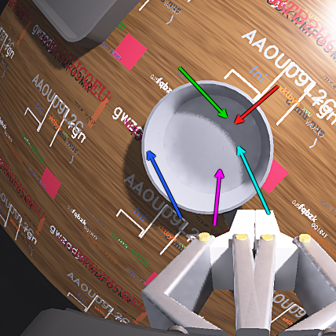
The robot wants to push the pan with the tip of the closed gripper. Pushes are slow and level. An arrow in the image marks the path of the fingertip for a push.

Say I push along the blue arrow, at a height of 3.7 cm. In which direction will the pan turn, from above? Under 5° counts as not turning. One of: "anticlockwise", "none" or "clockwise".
clockwise
